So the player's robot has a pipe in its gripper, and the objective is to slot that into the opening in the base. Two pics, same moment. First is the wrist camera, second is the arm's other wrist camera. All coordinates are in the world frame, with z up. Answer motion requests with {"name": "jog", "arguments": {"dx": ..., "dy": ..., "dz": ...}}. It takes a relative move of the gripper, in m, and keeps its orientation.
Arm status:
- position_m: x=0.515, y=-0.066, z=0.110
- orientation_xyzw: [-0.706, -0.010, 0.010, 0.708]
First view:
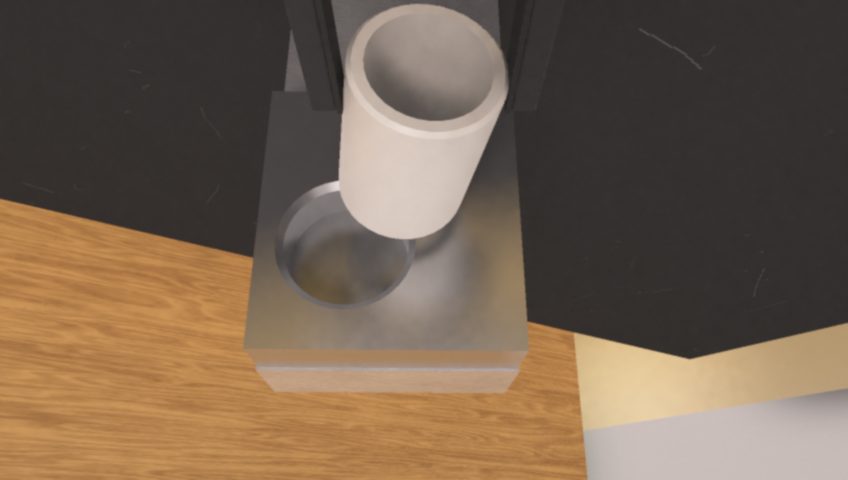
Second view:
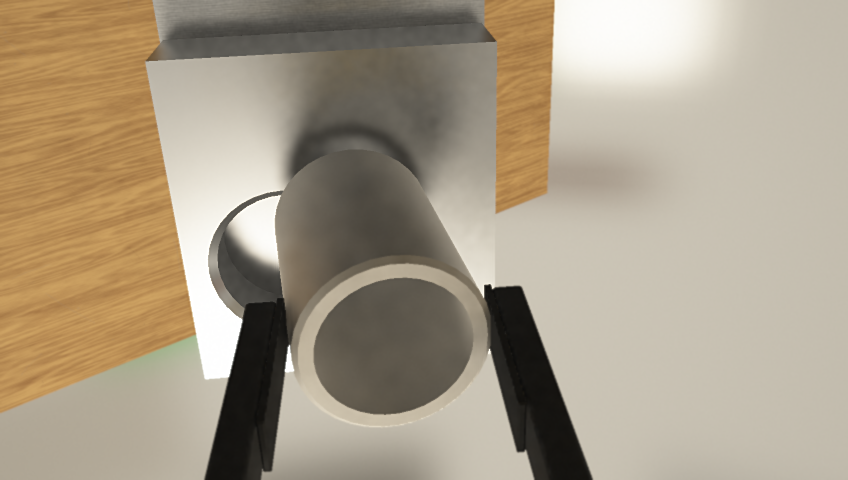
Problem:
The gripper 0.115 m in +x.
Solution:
{"name": "jog", "arguments": {"dx": 0.115, "dy": 0.000, "dz": 0.000}}
